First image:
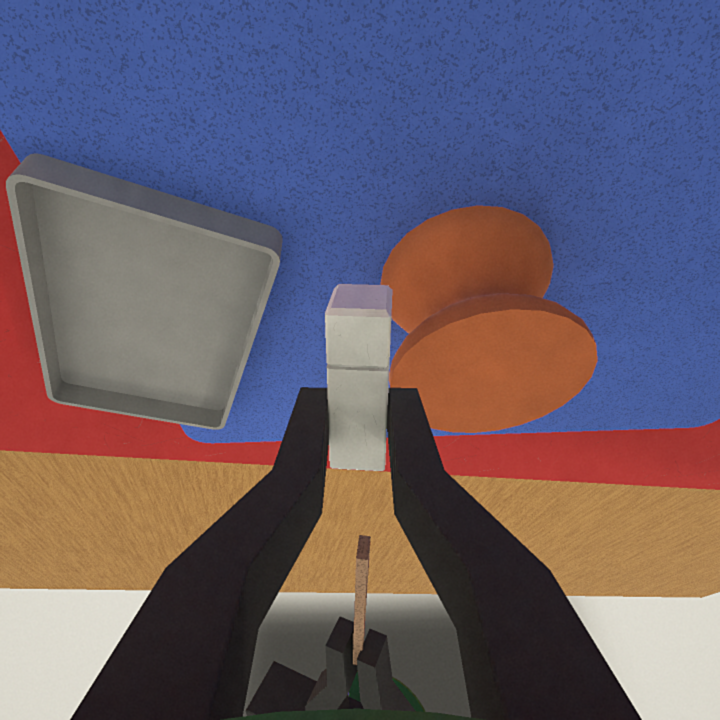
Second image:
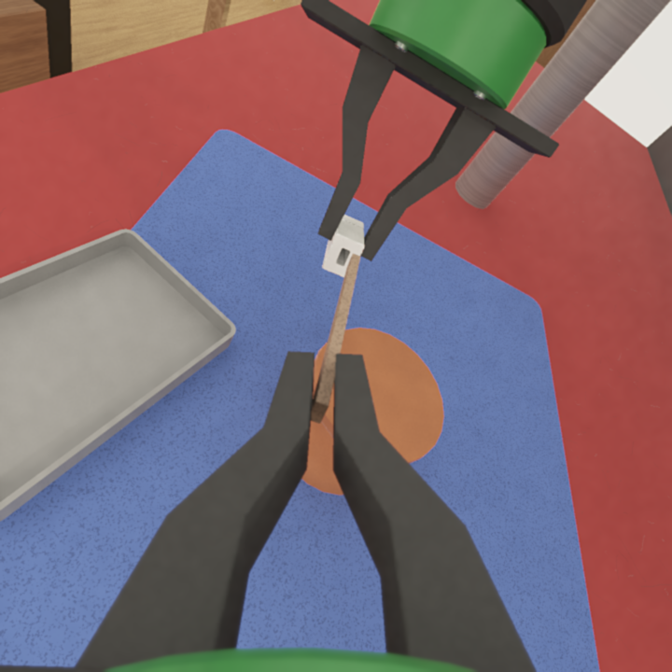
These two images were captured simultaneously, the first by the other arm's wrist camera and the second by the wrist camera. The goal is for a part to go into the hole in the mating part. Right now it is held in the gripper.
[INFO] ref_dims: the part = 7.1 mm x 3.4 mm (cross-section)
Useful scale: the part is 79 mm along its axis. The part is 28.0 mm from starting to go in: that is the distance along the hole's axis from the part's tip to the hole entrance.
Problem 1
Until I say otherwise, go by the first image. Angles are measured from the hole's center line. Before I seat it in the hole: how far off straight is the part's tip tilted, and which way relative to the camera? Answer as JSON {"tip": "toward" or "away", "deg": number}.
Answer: {"tip": "toward", "deg": 10}

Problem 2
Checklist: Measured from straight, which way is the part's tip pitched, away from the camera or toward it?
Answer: The tip is pitched 10° toward the camera.

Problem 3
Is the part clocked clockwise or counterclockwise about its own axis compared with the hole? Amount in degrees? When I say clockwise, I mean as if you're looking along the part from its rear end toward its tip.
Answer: counterclockwise, 3°

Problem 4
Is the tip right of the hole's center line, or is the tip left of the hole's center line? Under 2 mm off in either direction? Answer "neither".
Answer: neither

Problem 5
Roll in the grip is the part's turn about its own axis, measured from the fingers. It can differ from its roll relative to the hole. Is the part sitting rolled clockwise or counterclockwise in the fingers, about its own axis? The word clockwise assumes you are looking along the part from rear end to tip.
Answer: clockwise

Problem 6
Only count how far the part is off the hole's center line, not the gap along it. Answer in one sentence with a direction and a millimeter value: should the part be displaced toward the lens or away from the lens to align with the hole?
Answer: It should be displaced 8 mm away from the lens.
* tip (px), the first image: [363, 547]
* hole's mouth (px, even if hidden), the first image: [359, 448]
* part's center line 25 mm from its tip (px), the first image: [361, 589]
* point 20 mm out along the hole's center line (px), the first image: [359, 503]
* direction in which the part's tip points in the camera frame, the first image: [0.02, -0.78, -0.62]
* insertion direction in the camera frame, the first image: [0.01, -0.88, -0.48]
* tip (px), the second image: [353, 262]
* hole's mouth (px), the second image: [342, 257]
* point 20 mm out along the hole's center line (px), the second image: [341, 272]
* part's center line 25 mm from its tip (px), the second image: [345, 296]
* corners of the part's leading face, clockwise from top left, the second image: [352, 253], [360, 256], [354, 271], [346, 268]
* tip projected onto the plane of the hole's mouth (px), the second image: [354, 242]
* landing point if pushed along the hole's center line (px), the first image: [364, 470]
